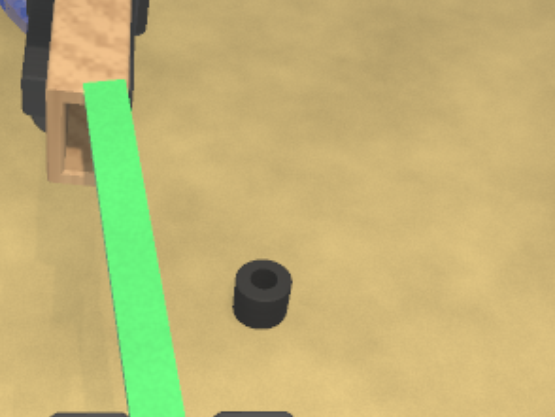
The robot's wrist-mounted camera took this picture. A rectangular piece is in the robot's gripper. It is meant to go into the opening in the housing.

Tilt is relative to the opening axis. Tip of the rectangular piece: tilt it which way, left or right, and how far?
8° to the right
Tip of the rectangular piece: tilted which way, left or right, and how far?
8° to the left
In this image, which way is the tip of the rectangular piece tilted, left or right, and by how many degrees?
Left, 8 degrees
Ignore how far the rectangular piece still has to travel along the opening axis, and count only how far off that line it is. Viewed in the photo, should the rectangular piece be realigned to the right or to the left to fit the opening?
Left
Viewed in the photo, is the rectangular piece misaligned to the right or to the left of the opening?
Right
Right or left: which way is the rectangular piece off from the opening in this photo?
It's off to the right.
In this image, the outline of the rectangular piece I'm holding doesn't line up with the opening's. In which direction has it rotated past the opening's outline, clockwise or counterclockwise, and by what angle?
Counterclockwise, 8°.
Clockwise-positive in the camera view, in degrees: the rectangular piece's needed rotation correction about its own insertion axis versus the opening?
8°
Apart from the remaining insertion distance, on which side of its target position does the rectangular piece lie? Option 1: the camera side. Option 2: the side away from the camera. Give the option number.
1
